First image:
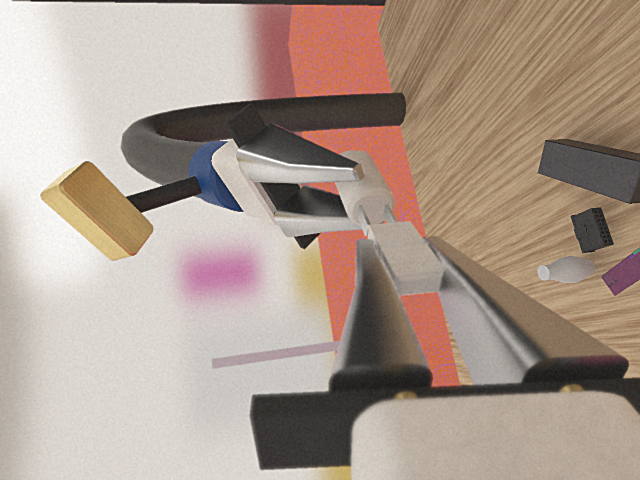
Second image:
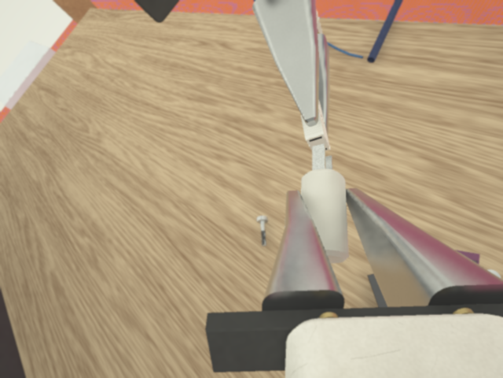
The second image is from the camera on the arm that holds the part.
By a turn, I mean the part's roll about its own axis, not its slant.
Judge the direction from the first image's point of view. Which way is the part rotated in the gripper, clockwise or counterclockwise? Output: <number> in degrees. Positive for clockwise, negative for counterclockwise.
29
